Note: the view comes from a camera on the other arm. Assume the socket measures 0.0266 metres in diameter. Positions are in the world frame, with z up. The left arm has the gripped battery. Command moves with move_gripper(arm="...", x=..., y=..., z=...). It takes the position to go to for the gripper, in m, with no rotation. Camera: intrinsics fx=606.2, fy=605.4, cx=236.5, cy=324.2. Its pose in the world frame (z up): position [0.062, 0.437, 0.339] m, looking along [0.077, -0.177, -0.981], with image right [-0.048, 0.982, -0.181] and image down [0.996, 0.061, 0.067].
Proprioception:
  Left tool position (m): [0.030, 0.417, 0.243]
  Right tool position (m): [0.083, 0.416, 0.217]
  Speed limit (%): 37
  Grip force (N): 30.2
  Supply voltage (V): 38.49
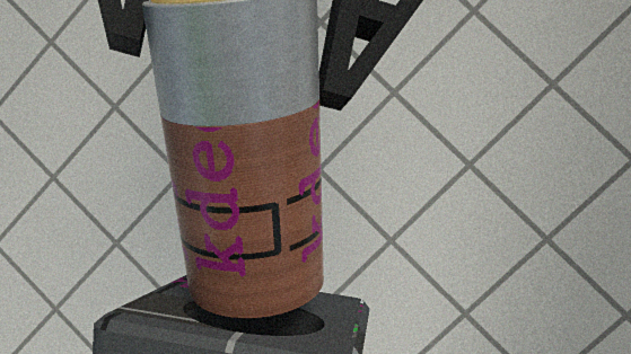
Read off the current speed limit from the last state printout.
37%
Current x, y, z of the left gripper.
[0.030, 0.417, 0.243]
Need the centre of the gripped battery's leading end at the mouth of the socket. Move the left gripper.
move_gripper(arm="left", x=0.036, y=0.417, z=0.247)
